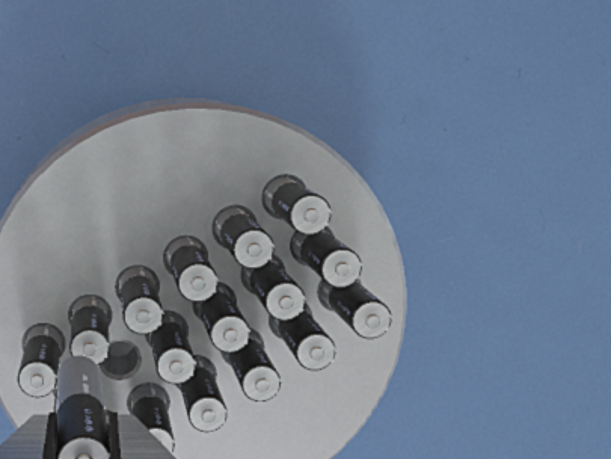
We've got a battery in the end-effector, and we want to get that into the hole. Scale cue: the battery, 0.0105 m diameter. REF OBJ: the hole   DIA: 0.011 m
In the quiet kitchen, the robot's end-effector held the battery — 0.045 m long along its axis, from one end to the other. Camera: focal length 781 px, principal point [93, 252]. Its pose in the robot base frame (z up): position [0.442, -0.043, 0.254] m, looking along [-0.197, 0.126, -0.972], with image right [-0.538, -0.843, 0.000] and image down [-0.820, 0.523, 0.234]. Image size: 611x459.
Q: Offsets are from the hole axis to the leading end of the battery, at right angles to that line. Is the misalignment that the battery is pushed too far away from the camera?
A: No
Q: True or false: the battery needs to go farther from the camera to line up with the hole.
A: True
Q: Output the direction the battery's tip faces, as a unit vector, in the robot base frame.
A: [0.01, 0.04, -1.00]
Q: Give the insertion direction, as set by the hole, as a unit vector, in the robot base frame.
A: [0.00, 0.00, -1.00]
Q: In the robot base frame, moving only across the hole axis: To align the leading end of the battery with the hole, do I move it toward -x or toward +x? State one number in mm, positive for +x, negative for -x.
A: -16.0
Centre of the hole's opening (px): [119, 359]
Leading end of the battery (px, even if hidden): [78, 375]
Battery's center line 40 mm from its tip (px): [83, 451]
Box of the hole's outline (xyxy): [101, 342, 137, 376]
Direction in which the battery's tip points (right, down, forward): [-0.04, -0.22, 0.98]
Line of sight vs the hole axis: 21.4°
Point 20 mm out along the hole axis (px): [122, 386]
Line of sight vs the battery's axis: 21.5°
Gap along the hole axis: 40.2 mm
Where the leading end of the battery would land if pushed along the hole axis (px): [81, 322]
